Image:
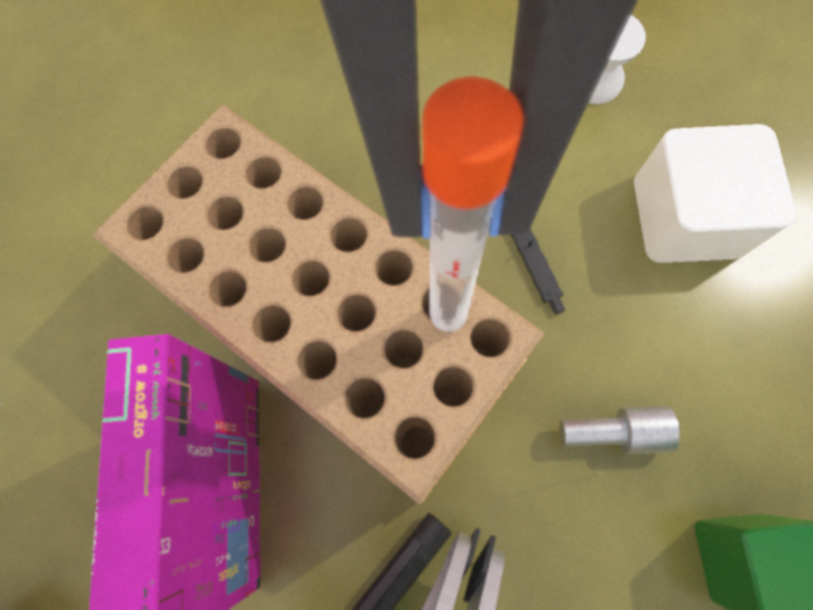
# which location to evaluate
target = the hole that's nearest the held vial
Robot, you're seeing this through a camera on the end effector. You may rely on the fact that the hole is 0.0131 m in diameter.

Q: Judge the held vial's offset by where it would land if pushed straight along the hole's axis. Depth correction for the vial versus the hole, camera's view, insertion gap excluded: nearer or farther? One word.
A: farther

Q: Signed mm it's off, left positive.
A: -2.9 mm
